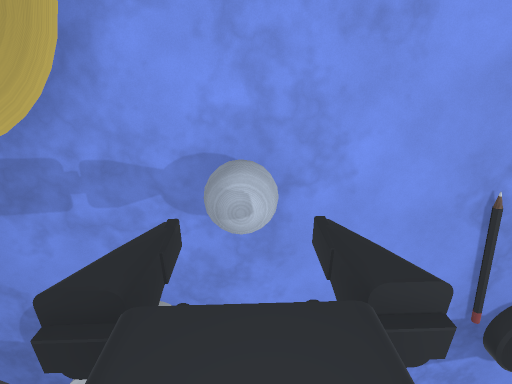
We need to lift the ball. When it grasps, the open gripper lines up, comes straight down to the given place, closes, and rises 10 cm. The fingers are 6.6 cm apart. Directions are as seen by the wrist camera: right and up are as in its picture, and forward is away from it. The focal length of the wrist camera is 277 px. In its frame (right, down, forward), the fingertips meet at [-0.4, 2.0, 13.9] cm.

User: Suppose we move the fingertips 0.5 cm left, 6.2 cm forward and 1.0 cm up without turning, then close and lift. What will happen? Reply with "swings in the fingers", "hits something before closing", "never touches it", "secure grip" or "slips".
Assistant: secure grip

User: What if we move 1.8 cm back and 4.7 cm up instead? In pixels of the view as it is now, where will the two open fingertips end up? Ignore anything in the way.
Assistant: [169, 129] and [321, 128]

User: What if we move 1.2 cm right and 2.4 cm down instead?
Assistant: [206, 281] and [337, 277]

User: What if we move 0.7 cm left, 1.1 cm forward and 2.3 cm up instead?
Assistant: [173, 187] and [295, 185]

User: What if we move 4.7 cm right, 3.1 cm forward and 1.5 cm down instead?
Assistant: [271, 249] and [378, 246]

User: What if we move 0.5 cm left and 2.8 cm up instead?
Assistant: [171, 175] and [303, 173]

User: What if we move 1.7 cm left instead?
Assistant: [146, 232] and [279, 229]

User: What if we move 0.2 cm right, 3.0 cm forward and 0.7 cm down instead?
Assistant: [197, 237] and [305, 234]

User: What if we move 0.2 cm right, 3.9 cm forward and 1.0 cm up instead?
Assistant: [201, 207] and [304, 205]
